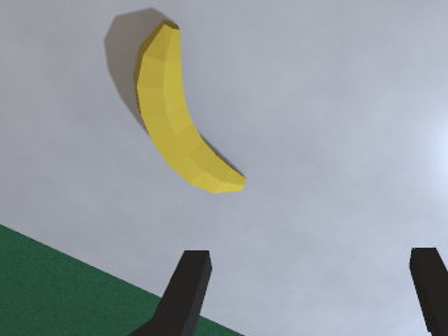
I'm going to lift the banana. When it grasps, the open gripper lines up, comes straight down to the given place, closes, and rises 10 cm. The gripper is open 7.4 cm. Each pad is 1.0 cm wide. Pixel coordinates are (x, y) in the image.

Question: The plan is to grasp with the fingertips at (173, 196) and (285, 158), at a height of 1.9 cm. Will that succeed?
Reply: No
